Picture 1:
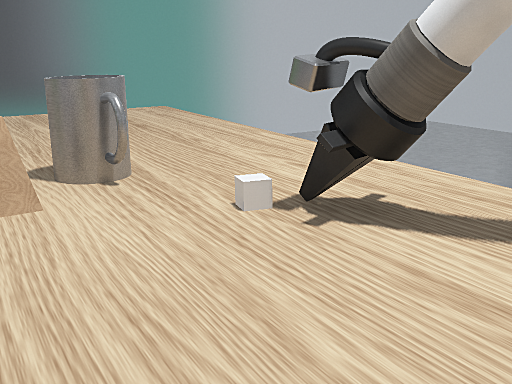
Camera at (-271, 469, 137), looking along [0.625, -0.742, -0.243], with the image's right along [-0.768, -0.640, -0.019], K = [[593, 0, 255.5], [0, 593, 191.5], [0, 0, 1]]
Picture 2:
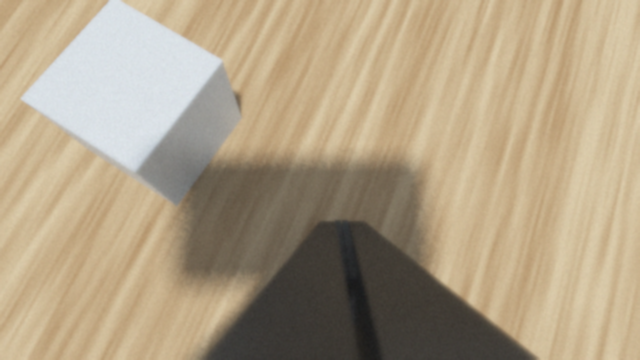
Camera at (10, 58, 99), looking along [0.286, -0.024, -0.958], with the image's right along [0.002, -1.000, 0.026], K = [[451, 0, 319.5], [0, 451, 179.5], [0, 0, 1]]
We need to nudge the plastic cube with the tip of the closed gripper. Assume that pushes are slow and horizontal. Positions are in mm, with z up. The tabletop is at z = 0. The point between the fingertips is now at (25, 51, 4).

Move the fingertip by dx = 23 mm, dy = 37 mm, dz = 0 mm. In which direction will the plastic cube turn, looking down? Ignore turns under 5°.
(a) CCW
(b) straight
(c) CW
b

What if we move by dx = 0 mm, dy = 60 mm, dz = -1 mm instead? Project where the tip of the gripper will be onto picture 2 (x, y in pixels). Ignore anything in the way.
(57, 240)

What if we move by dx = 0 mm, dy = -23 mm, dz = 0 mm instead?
(447, 241)

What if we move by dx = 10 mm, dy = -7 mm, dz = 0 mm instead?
(373, 197)

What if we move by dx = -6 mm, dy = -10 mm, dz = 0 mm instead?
(389, 272)
